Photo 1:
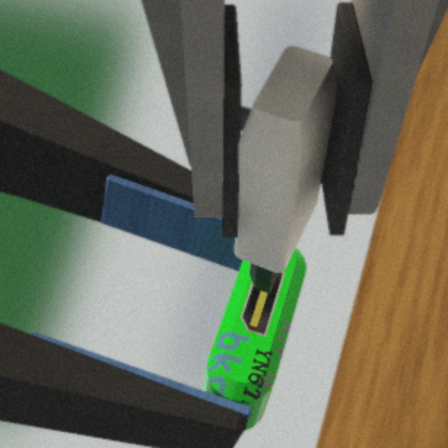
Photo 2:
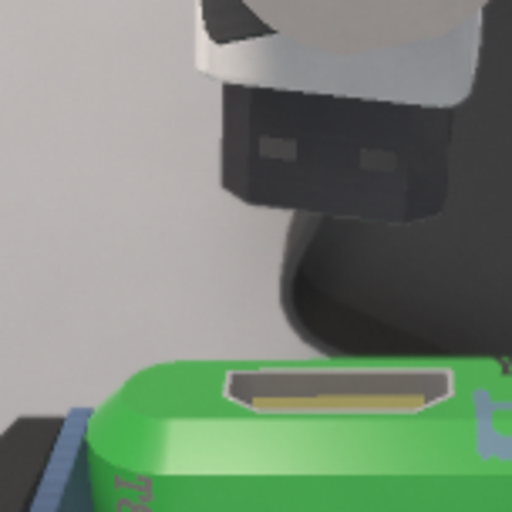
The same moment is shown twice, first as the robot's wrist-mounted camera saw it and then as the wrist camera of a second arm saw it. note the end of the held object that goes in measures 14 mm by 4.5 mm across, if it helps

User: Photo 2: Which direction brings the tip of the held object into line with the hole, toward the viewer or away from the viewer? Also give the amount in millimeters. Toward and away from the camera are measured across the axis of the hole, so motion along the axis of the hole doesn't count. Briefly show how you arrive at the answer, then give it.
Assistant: Photo 2: tip at [330, 200], hole at [337, 390]
Photo 1: tip at [272, 257], hole at [261, 299]
Let g be the gap along the axis, d the offset away from photo 2's camera, and s the offset to the right in photo 2
s ≈ -0.1 mm
In photo 2 it looks 11.6 mm out along the axis: 0.87 g + 0.5 d = 11.6
In photo 1 it looks 0.1 mm across the axis (right is positive): 1.0 d = 0.1
Solving: g = 13.3 mm, d = 0.1 mm
Final answer: toward, 0.1 mm
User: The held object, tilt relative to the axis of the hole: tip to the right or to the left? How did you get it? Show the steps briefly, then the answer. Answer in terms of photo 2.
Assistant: Tip at [330, 200]
10 mm back along its center line: [338, 53]
If it were straight, that would be at [325, 48]
The difference has a component of 12.9 px to the right
At about 16.51 px/mm, that's 12.9 / 16.51 = 0.8 mm
Its back end leans asin(0.8 / 10) = 5° that way, so its tip points to the left
Final answer: left
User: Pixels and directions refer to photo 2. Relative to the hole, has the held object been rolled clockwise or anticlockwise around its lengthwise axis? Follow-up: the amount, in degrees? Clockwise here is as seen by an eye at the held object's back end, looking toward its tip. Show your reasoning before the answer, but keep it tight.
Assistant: Across its tip, its midline runs from [221, 186] to [442, 214]
Matched to the hole, that would run from [219, 193] to [442, 207]
So it's rolled about 8° clockwise
Final answer: clockwise, 8°
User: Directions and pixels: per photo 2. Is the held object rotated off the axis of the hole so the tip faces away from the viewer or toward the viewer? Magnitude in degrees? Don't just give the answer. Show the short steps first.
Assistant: If it were straight, the held object would be seen about 66° from end-on
It's seen about 62° from end-on
Its back end leans 66 - 62 = 4° toward the viewer, so its tip points away from the viewer
Final answer: away, 4°
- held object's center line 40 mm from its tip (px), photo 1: [292, 90]
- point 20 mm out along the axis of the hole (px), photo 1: [278, 234]
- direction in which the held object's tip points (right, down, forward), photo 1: [0.01, 0.51, 0.86]
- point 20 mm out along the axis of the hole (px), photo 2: [328, 100]
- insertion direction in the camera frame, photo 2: [0.04, 0.96, 0.29]
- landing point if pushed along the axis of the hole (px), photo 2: [337, 390]
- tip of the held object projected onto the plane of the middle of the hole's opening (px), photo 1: [262, 299]
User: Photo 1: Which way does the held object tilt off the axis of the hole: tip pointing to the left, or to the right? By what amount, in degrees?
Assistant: right, 4°
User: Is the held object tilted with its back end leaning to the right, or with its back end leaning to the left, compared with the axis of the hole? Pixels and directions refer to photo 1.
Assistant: left
